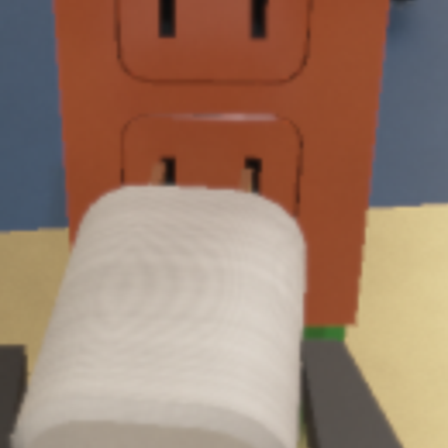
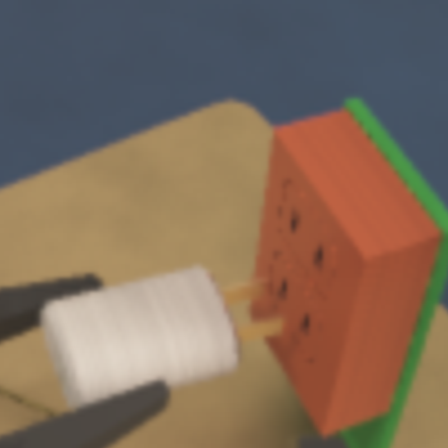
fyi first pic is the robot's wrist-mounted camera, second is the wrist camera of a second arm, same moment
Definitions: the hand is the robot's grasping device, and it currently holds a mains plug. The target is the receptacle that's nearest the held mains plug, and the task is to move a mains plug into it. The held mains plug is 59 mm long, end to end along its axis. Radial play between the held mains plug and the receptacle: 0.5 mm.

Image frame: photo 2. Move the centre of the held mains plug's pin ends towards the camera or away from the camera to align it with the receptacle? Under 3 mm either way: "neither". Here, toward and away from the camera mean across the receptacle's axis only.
neither
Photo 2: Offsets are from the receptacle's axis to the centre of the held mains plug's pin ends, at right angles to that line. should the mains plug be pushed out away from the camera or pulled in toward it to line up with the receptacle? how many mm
pushed out away from the camera, 2 mm
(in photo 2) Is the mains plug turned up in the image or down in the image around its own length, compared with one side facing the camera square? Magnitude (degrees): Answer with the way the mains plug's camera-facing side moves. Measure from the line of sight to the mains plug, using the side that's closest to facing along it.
Unclear from this view: somewhere between 63.0° up and 25.0° up. A closer look or another angle would help.
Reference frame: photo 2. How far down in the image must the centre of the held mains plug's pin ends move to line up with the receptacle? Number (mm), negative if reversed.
2
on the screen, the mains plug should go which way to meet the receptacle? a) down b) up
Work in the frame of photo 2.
a
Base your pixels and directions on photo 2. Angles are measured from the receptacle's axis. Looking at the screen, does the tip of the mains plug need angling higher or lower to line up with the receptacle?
Higher
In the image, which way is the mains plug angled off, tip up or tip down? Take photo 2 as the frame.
Tip down
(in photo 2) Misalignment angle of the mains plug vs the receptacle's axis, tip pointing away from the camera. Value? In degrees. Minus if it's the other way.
-2.2
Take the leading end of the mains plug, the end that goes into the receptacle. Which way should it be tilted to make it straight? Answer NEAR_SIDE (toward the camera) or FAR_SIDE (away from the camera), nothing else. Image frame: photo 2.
FAR_SIDE
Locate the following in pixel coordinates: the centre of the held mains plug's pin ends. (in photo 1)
(203, 183)
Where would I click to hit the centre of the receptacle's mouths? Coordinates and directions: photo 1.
(210, 177)
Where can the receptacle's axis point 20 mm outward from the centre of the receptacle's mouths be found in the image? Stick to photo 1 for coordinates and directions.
(208, 255)
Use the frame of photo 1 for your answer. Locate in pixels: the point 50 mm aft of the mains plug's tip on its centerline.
(159, 423)
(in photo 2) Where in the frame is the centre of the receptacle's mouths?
(294, 306)
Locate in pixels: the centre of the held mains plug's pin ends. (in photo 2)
(274, 304)
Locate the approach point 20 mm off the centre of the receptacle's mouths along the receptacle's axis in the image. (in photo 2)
(226, 329)
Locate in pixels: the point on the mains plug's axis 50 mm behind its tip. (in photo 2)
(90, 350)
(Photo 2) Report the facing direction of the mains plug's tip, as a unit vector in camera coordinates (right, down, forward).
[0.94, -0.23, 0.25]
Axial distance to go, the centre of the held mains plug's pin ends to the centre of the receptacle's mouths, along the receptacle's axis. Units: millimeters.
6 mm
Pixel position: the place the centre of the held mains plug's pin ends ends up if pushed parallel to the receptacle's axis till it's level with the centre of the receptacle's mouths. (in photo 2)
(293, 297)
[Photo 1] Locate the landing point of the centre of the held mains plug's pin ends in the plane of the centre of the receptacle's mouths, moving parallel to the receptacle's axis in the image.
(203, 162)
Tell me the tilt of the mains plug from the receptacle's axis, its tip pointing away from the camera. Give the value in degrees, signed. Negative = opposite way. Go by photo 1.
0.3
